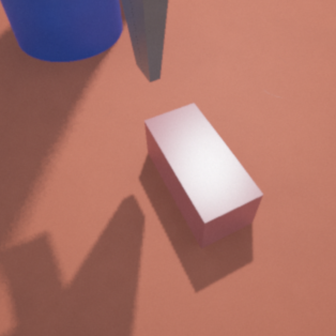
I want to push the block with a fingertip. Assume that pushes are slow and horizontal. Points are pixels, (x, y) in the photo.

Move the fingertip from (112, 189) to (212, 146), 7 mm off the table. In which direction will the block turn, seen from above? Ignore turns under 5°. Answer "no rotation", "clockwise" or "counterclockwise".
clockwise
